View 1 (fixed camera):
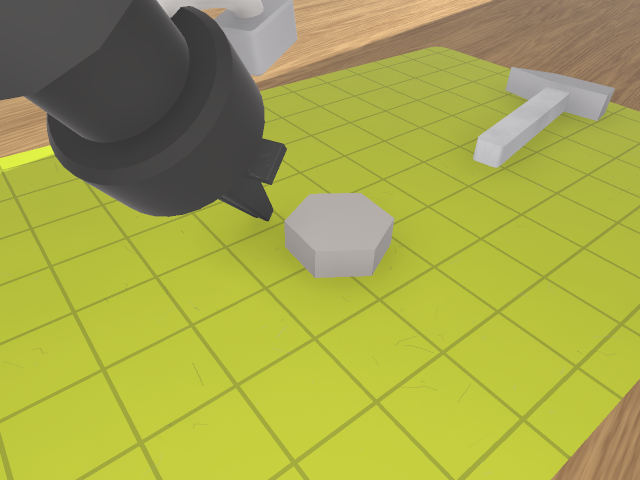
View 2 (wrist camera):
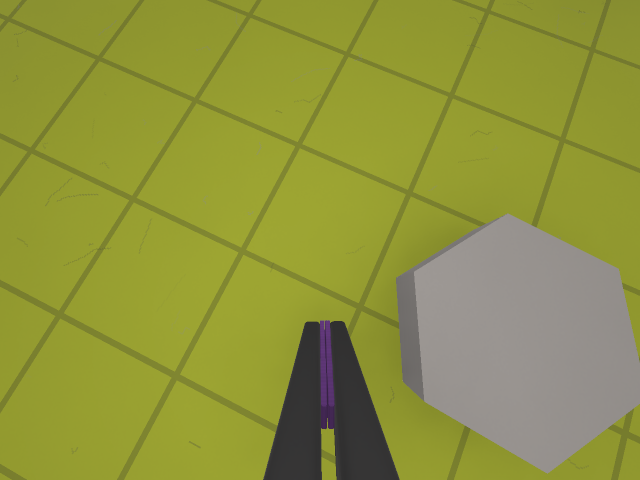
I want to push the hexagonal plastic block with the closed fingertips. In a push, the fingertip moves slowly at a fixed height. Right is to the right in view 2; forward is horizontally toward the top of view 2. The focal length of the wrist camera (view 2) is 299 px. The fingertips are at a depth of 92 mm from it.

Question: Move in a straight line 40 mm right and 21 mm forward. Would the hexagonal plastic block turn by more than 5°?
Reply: Yes

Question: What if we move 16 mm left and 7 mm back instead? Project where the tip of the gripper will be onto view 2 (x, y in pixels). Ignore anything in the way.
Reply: (272, 353)

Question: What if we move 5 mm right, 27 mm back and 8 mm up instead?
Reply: (343, 440)
